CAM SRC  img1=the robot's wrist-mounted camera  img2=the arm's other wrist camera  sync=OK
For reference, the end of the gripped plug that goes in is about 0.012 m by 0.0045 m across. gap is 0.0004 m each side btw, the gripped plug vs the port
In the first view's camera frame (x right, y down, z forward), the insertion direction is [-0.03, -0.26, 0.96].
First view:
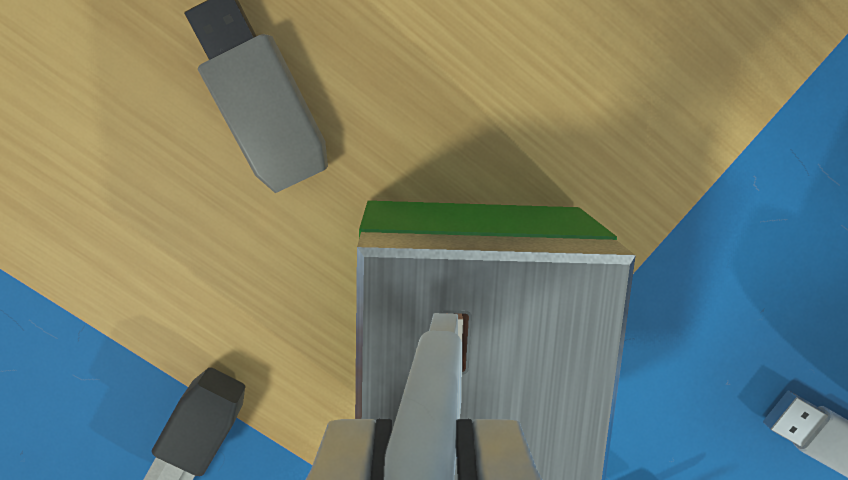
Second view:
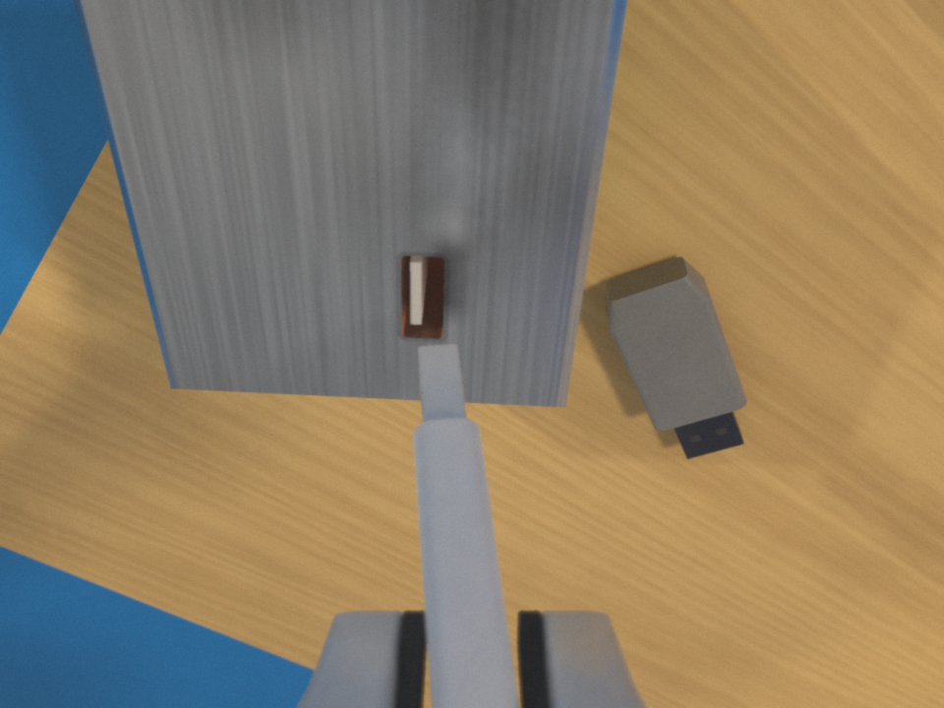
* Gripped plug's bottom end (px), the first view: (445, 344)
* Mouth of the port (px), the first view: (454, 342)
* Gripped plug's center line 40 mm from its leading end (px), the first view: (423, 467)
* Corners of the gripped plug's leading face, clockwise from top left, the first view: (433, 312), (458, 313), (457, 375), (433, 374)
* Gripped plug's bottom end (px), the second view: (438, 380)
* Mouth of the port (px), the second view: (422, 298)
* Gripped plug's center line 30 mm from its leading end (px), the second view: (462, 608)
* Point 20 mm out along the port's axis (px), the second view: (409, 412)
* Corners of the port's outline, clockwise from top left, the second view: (400, 255), (444, 257), (442, 339), (402, 337)
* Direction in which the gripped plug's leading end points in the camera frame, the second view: [-0.10, -0.69, 0.71]
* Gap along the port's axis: 10 mm
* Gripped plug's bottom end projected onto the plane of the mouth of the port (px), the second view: (443, 326)
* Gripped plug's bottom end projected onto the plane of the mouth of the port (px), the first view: (442, 322)
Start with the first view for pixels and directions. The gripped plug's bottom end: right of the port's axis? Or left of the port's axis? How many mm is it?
Left, 2 mm
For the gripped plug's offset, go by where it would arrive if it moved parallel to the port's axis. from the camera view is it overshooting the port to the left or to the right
to the left
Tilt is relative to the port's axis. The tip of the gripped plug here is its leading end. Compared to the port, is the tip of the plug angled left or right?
Right.
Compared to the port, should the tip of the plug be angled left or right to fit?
Left.
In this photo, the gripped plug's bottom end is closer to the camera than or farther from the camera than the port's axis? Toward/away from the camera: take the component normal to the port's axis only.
Closer
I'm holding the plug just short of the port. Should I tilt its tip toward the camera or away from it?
Toward the camera.
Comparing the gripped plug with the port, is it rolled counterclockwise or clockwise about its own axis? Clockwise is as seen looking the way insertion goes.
Counterclockwise
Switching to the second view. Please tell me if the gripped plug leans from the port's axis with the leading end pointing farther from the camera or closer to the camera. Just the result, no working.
Closer
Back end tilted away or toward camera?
away
